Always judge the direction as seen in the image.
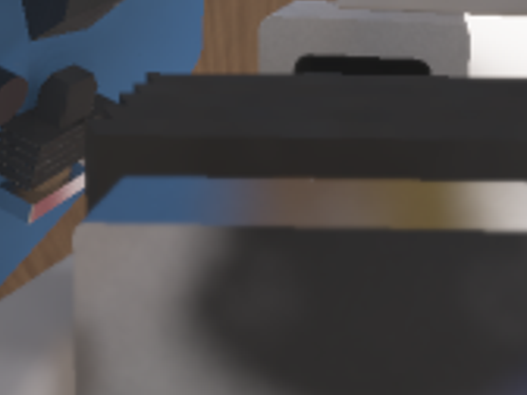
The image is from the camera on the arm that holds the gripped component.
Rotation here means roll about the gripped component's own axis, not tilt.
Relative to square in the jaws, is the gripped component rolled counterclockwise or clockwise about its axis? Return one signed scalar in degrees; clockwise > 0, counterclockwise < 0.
0.0
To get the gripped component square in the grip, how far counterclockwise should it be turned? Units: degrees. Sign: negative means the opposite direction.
0.0
